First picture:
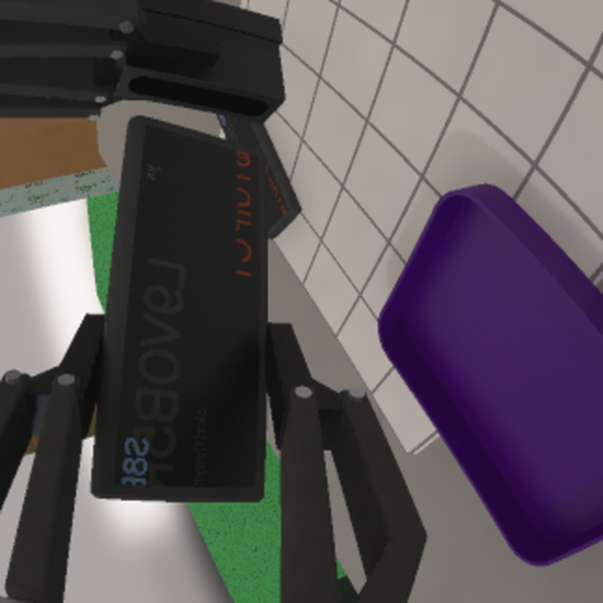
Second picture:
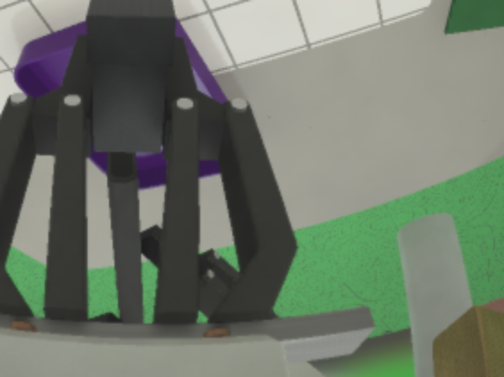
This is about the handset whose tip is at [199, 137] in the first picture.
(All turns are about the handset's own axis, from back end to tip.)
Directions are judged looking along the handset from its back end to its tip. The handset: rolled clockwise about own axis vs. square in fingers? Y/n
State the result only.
Yes
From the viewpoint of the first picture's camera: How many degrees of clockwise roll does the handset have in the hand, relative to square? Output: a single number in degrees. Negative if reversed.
22
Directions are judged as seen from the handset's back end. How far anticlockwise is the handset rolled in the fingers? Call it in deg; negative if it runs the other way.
-22
